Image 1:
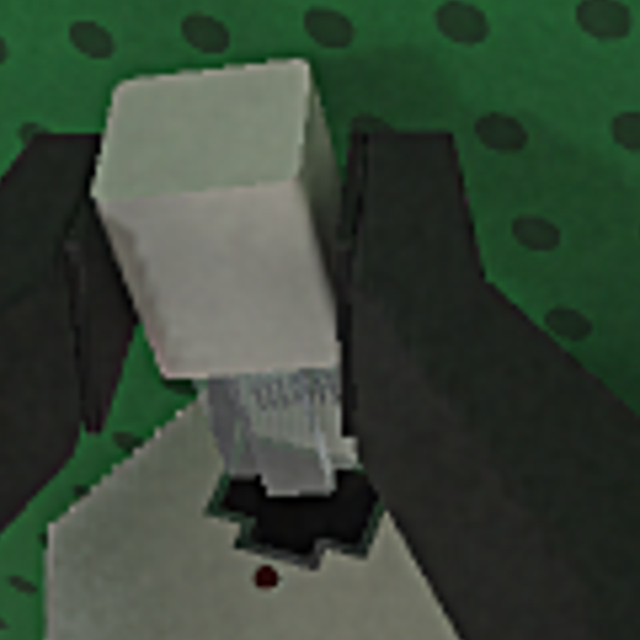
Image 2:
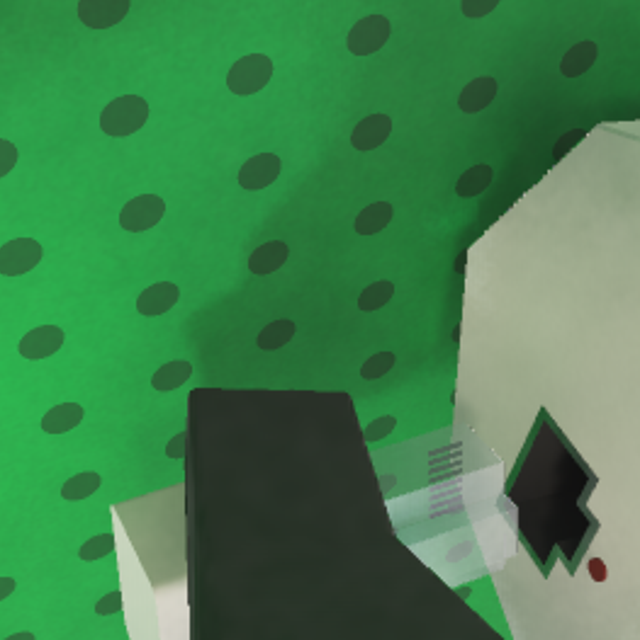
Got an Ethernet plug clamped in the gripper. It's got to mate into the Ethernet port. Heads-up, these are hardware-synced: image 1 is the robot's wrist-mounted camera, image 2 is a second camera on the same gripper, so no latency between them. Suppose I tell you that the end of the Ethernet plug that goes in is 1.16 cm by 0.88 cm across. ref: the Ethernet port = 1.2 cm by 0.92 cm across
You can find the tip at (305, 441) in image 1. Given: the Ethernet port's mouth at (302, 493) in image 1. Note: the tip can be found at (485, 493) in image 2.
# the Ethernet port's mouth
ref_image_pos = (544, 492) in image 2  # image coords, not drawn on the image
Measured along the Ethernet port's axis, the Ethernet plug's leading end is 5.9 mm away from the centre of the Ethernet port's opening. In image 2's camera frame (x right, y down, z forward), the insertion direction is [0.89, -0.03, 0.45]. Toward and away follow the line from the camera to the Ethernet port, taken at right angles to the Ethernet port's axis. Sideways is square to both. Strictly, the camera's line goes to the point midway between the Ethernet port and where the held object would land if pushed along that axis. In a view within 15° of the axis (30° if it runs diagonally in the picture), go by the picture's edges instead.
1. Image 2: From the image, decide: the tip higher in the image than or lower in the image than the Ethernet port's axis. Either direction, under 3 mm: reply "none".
none
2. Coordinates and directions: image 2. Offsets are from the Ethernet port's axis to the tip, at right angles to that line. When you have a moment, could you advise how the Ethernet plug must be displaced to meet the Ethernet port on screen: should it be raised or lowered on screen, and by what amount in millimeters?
Lowered, 1.0 mm
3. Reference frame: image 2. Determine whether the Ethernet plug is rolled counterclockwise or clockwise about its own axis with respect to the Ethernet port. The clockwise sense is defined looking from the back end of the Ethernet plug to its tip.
Counterclockwise
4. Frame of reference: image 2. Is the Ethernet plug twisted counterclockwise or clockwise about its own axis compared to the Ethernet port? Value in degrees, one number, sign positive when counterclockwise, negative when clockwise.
17
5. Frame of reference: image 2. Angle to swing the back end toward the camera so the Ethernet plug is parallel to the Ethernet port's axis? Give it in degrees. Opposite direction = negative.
10
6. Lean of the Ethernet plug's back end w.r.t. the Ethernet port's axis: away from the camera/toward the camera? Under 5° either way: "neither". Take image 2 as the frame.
Away
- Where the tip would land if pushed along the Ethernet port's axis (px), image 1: (307, 482)
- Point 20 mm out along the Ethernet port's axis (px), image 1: (292, 342)
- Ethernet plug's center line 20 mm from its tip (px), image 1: (247, 265)
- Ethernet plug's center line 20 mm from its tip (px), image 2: (284, 562)
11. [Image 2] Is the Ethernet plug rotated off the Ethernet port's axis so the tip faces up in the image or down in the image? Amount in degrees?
5° up
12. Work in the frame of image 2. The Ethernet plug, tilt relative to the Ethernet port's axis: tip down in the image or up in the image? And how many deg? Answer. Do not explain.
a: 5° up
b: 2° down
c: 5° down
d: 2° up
a
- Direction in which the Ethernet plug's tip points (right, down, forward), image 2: [0.93, -0.18, 0.33]
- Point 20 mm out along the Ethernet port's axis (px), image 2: (359, 535)
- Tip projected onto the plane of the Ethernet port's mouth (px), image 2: (537, 482)
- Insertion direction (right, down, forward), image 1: [-0.04, 0.65, 0.76]
